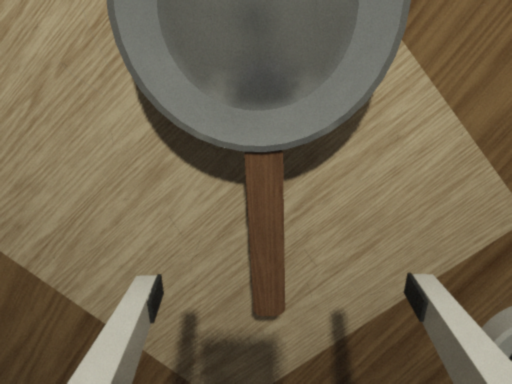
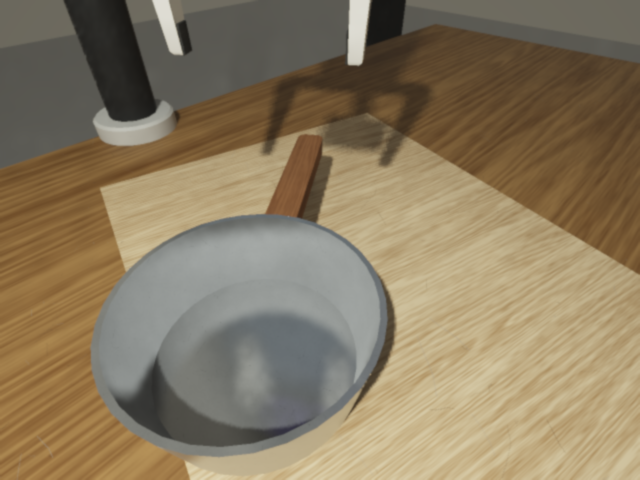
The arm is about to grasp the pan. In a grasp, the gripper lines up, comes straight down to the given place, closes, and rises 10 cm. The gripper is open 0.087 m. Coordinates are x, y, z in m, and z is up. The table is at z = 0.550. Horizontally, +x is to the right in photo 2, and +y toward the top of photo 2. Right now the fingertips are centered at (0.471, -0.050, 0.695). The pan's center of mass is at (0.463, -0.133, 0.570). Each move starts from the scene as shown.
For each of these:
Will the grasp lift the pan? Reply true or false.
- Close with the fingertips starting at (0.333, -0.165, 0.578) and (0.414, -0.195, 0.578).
false
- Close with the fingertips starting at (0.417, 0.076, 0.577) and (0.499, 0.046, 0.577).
false
